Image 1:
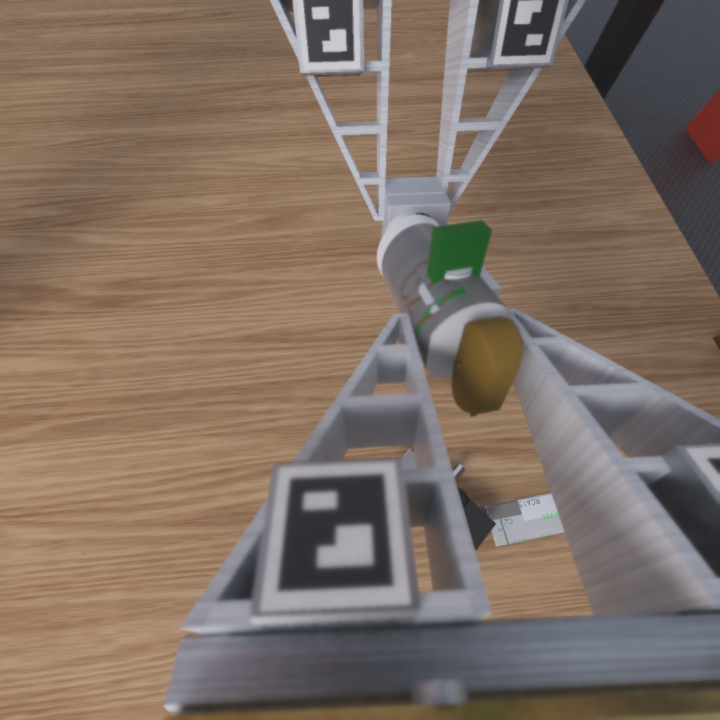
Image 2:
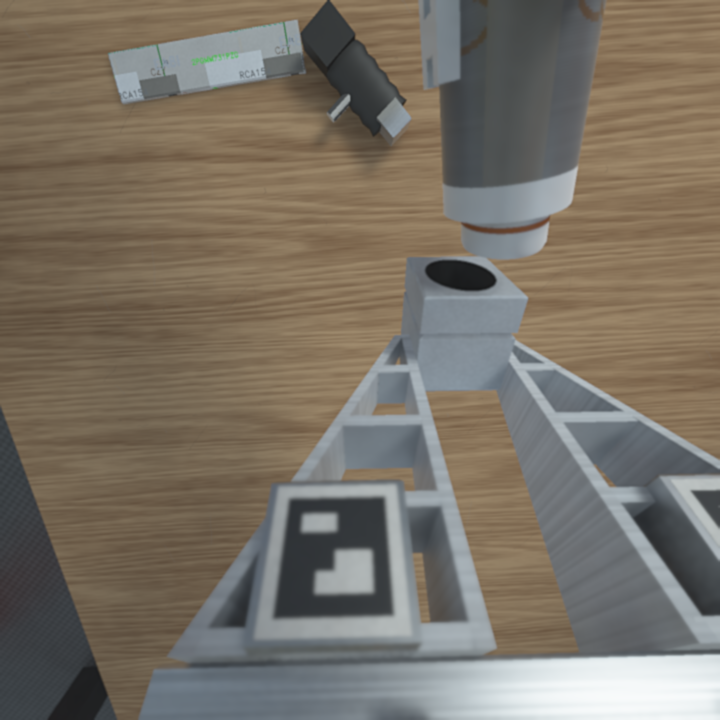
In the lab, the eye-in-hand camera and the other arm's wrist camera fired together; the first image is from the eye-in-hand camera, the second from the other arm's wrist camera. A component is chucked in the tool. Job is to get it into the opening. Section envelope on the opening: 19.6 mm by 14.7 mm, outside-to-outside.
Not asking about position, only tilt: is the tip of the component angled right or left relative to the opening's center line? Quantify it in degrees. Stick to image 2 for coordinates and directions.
Right, 9°
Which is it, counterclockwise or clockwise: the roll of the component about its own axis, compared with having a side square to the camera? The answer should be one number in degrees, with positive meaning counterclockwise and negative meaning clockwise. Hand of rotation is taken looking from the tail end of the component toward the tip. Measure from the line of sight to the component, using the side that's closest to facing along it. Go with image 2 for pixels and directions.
22
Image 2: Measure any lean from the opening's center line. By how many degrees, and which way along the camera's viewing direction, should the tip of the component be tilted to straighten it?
5° toward the camera
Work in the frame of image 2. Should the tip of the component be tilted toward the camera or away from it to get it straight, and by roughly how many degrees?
Toward the camera, 5°
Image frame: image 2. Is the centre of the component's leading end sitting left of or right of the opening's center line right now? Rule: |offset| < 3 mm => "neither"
Right
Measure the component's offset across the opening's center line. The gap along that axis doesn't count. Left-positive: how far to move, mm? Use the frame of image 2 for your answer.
6.7 mm
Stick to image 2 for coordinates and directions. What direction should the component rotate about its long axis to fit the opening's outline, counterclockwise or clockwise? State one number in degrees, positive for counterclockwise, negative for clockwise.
-1
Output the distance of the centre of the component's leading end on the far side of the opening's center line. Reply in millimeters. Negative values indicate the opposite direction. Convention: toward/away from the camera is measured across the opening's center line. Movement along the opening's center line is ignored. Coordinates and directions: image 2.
-2.1
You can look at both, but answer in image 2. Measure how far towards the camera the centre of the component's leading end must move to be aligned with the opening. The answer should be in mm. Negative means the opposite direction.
-2.1
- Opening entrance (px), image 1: (416, 241)
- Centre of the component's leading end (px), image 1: (403, 241)
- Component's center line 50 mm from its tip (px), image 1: (473, 352)
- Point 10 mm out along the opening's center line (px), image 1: (420, 257)
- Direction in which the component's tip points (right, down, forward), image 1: [-0.21, -0.72, 0.66]
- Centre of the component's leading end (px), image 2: (500, 242)
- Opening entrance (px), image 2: (459, 273)
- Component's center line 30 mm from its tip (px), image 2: (513, 29)
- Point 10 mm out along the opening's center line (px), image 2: (467, 224)
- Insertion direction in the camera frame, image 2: [0.00, 0.82, 0.57]
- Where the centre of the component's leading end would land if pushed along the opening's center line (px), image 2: (491, 280)
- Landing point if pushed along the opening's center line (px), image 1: (400, 229)
